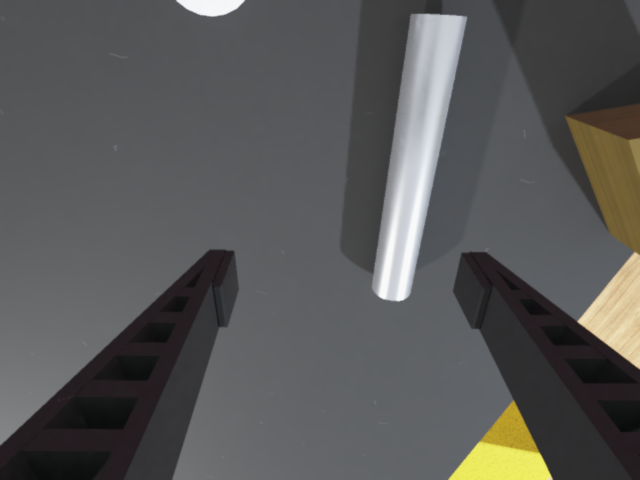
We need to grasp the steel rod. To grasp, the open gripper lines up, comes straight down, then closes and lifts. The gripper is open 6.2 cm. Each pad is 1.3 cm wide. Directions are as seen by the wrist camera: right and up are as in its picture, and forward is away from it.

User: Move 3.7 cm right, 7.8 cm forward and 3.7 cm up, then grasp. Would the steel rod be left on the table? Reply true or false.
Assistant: true

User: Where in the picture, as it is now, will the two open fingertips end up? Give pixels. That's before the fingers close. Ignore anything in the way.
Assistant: [348, 180] and [475, 182]

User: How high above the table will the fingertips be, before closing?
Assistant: 1.8 cm

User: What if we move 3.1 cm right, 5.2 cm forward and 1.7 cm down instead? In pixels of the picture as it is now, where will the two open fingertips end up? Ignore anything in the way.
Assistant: [338, 300] and [486, 301]

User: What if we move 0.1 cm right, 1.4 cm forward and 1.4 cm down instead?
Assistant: [248, 311] and [443, 312]

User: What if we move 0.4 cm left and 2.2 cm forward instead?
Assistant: [240, 265] and [422, 266]

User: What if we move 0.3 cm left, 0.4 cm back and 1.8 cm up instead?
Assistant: [223, 204] and [450, 206]

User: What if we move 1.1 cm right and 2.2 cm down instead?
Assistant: [275, 348] and [494, 349]

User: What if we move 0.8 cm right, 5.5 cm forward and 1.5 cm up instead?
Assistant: [283, 224] and [429, 225]

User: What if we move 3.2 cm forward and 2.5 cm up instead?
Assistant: [256, 196] and [425, 197]

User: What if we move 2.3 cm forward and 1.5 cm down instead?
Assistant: [251, 308] and [432, 309]
